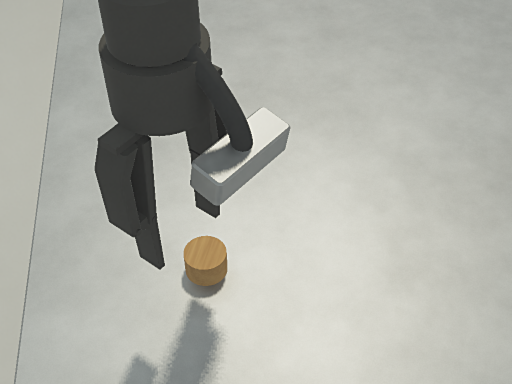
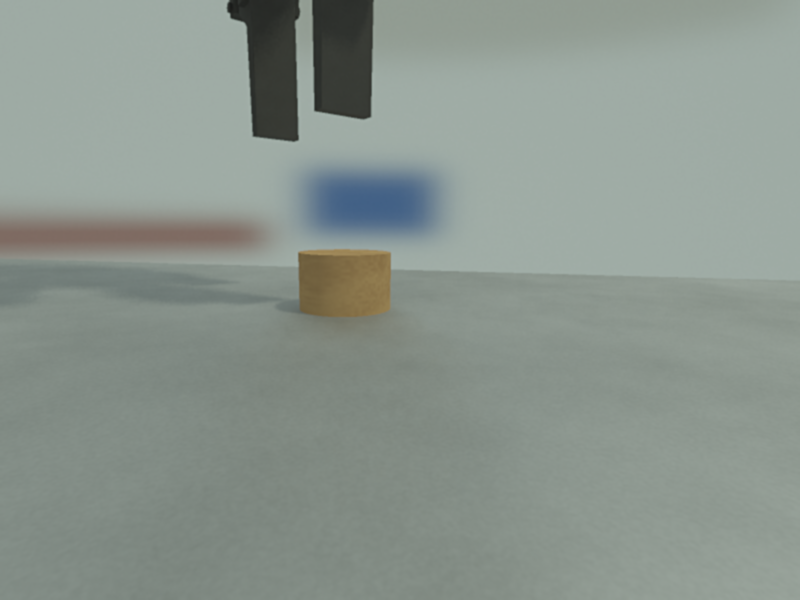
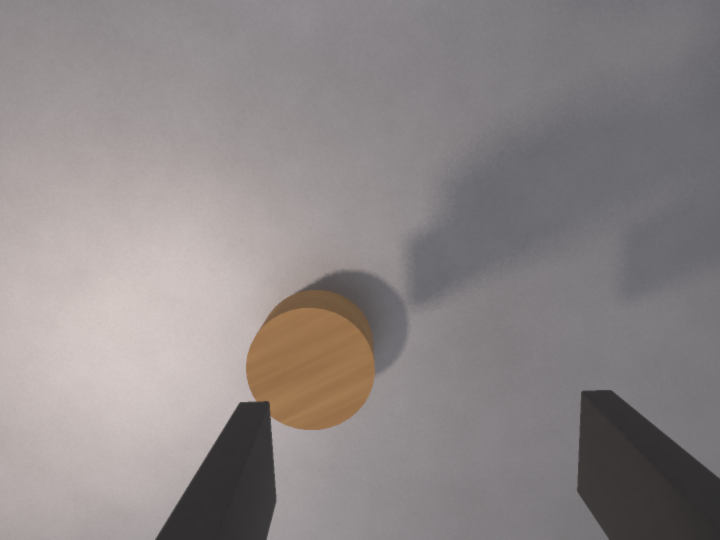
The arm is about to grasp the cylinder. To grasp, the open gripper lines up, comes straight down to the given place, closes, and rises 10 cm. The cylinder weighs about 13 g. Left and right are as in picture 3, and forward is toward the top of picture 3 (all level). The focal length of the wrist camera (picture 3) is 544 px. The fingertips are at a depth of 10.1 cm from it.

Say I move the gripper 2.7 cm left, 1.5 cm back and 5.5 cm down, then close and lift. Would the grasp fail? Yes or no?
No

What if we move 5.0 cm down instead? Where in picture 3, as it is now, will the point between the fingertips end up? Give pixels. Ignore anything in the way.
(404, 356)

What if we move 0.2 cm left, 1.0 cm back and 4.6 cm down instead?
(398, 397)
